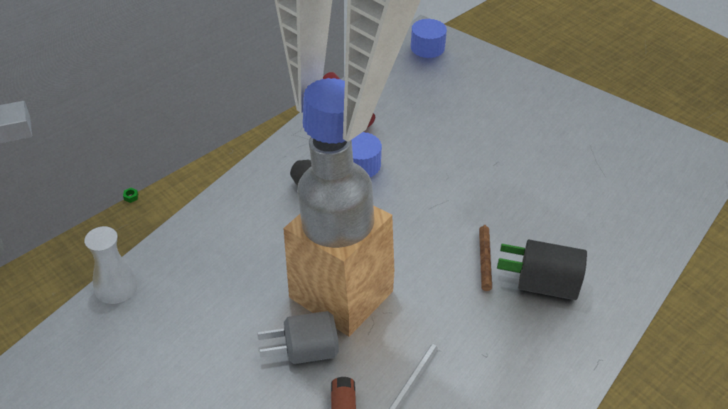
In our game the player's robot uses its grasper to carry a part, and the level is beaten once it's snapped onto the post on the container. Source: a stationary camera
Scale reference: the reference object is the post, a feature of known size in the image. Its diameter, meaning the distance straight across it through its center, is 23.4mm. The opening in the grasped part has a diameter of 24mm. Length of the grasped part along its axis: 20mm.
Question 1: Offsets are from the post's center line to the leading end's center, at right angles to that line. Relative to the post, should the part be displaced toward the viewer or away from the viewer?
Away from the viewer
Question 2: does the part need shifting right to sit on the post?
no
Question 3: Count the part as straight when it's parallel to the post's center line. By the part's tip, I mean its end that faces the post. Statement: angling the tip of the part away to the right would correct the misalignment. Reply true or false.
true
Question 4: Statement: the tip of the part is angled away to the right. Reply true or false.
false
